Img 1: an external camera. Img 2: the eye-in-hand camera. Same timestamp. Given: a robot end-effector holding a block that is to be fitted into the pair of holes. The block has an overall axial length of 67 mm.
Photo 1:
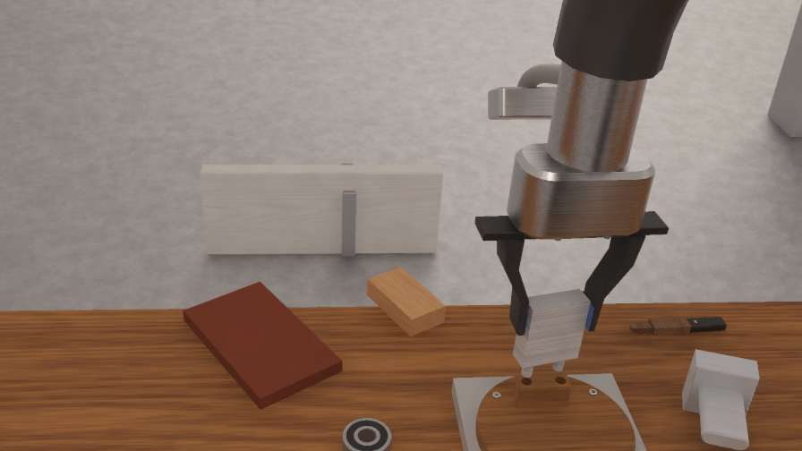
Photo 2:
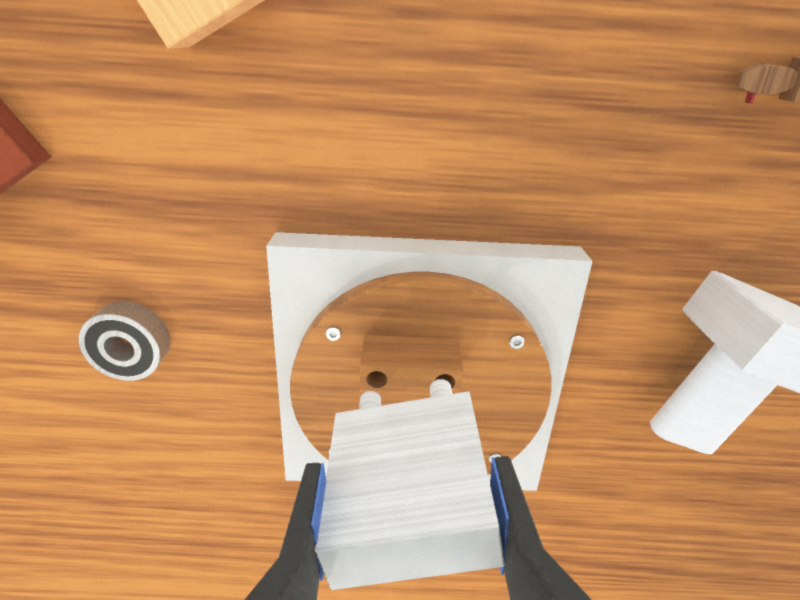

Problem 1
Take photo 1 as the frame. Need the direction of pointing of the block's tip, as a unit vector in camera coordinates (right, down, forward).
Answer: [-0.07, 0.85, 0.52]

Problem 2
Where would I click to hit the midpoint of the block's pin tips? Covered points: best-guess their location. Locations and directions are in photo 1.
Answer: (542, 371)

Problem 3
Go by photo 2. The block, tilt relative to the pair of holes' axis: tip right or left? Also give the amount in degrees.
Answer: Left, 1 degree

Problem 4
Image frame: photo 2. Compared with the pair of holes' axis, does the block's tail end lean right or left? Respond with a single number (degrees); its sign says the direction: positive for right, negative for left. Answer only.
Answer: 1

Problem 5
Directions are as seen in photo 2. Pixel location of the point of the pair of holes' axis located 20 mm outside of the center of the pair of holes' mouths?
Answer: (411, 416)

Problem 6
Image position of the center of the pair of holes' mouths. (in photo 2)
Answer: (410, 381)

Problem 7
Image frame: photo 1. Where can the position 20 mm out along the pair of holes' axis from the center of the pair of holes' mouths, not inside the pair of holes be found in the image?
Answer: (547, 360)

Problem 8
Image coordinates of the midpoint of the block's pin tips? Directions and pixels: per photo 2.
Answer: (405, 392)

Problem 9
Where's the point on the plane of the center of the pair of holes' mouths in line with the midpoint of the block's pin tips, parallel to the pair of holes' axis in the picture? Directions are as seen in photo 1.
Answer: (540, 380)

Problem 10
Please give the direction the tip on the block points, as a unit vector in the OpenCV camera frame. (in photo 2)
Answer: [-0.01, -0.45, 0.89]

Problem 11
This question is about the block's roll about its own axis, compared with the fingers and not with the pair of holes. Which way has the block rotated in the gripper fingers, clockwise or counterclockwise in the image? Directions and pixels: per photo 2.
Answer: Counterclockwise

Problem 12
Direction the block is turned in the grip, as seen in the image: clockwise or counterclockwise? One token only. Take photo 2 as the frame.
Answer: counterclockwise

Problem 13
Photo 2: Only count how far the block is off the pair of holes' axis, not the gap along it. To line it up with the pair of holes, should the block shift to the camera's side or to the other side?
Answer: the other side

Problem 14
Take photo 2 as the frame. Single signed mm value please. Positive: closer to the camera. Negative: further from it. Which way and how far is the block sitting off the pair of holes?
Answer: 1

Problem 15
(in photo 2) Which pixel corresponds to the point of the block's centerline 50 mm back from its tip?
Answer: (409, 503)

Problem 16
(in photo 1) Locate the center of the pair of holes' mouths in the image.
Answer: (543, 380)

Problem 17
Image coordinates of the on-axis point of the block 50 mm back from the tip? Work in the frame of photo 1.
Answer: (553, 318)

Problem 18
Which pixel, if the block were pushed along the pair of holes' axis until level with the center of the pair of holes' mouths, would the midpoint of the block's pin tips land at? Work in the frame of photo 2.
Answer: (405, 379)

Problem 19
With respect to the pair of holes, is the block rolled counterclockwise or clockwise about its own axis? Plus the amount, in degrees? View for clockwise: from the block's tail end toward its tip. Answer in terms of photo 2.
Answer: Counterclockwise, 14 degrees

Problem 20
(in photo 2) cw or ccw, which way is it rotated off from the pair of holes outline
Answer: ccw
